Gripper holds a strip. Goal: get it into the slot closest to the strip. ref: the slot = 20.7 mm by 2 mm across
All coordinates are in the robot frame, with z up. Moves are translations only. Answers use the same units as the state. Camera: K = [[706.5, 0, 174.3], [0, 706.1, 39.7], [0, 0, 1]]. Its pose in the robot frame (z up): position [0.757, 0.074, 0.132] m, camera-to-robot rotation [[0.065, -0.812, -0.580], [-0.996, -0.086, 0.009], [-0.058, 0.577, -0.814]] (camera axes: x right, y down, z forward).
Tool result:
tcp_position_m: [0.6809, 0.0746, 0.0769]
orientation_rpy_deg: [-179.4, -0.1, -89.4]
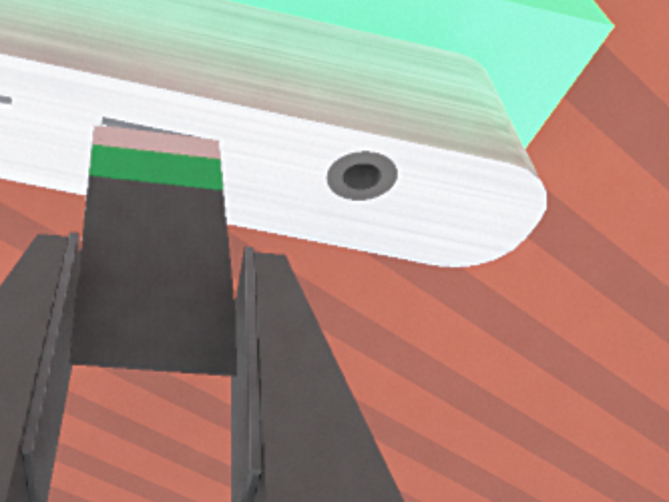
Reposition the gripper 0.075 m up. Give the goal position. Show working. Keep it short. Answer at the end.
Now at [0.6809, 0.0746, 0.0769]
Move by [0.0000, 0.0000, 0.0750]
x: 0.6809 + 0.0000 = 0.6809
y: 0.0746 + 0.0000 = 0.0746
z: 0.0769 + 0.0750 = 0.1519
=> [0.6809, 0.0746, 0.1519]

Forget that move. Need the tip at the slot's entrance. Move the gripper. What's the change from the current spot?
[-0.0078, -0.0005, -0.0085]
